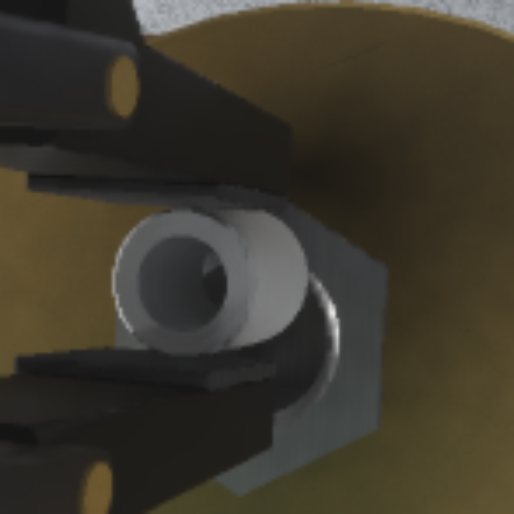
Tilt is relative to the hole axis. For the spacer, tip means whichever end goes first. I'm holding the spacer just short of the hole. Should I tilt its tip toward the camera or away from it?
Away from the camera.

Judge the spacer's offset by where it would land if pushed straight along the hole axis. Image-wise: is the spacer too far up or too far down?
Too far up

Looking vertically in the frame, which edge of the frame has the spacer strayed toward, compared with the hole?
The top edge

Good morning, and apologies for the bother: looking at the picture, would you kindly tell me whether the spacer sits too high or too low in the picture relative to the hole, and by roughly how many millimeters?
Too high, by 7.8 mm
